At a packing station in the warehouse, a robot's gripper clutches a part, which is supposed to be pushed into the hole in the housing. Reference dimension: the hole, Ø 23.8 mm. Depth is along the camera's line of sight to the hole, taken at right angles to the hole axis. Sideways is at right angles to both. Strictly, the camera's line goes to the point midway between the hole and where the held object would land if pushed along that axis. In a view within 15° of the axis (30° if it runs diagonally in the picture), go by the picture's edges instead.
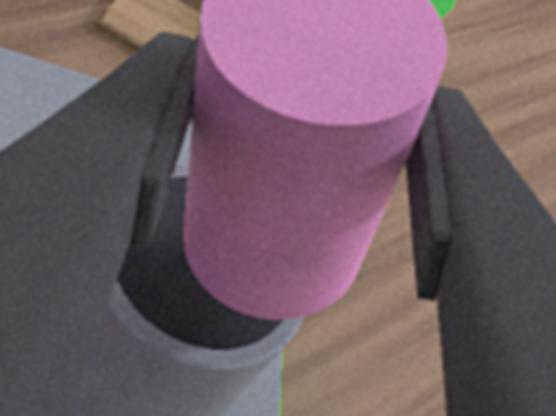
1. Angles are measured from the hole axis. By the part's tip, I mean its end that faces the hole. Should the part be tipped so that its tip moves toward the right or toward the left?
Its tip should move toward the left.
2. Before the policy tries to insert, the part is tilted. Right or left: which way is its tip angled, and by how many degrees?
Right, 14 degrees
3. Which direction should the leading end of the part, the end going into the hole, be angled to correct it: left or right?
left
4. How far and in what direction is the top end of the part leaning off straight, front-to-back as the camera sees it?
9° toward the camera
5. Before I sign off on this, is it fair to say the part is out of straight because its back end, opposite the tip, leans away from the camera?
No
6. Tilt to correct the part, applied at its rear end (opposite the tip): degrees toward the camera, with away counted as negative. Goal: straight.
-9°
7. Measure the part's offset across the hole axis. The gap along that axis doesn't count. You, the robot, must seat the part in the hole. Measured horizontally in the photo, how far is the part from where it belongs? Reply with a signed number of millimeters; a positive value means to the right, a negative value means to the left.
+5 mm
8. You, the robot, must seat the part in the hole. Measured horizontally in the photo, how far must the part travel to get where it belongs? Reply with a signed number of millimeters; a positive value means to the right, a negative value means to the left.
-5 mm
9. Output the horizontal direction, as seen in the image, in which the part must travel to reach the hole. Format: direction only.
left
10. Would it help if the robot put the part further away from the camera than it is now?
No
